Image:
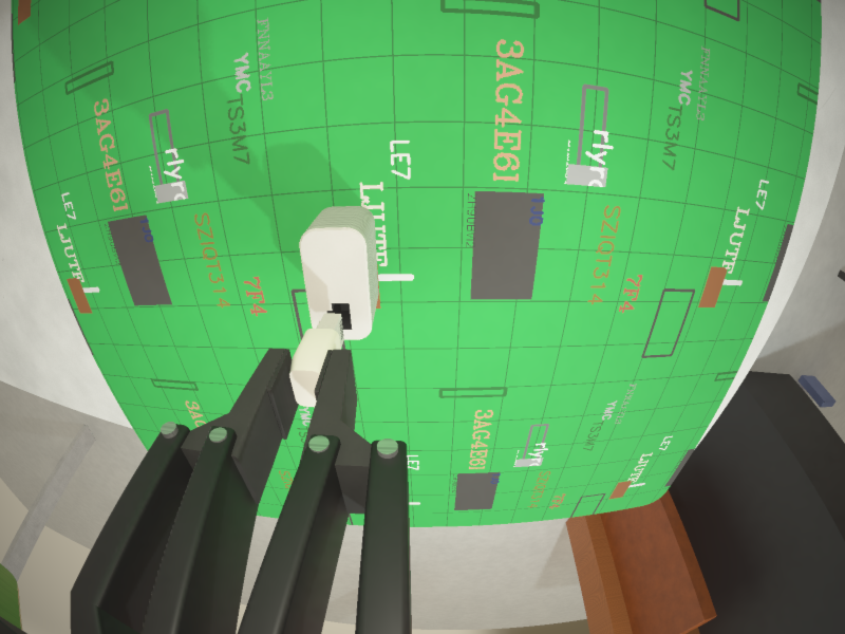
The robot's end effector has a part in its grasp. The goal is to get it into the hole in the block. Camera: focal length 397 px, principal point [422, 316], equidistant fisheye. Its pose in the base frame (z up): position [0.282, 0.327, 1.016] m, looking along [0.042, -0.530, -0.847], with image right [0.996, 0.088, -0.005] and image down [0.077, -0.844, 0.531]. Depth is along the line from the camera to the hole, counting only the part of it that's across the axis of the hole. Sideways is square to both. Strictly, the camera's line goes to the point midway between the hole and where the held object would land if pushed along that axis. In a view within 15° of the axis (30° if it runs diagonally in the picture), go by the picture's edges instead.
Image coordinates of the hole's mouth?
[341, 316]
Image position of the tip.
[334, 326]
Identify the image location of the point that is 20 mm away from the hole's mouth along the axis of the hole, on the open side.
[332, 346]
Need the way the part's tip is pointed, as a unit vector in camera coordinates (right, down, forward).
[0.04, -0.51, 0.86]
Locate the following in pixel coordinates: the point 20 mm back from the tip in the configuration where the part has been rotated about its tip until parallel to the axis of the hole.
[323, 358]
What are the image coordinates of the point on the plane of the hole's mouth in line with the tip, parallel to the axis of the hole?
[337, 316]
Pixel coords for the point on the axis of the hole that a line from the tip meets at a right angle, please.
[338, 327]
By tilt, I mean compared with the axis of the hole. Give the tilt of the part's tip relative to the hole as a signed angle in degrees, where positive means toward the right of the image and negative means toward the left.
+3°
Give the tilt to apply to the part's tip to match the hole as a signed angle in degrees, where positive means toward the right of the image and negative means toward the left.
-3°
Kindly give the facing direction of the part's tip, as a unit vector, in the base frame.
[0.04, -0.02, -1.00]
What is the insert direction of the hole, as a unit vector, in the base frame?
[0.00, 0.00, -1.00]
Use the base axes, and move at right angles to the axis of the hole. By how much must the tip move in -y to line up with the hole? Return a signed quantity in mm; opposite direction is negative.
0.2
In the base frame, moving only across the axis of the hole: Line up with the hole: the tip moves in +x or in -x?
+x
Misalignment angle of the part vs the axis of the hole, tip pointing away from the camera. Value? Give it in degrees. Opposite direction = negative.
0
